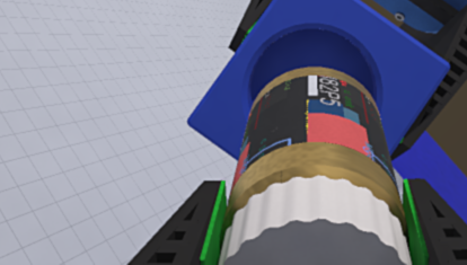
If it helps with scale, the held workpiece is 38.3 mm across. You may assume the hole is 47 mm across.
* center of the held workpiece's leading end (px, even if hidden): (314, 125)
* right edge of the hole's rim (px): (377, 93)
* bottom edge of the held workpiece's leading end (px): (314, 176)
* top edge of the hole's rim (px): (312, 28)
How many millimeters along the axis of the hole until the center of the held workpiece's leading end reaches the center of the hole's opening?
Hard to tell from nearly end-on: probably 27 to 48 mm. A side view would help.
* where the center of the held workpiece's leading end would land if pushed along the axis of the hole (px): (313, 107)
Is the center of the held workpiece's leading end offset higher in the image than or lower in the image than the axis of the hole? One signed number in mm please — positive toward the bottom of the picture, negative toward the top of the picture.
5
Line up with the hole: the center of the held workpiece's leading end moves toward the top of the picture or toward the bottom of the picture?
up
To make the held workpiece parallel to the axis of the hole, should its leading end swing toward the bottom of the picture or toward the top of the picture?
down
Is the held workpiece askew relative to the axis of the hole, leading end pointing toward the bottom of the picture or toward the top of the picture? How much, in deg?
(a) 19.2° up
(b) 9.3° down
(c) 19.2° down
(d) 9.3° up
a
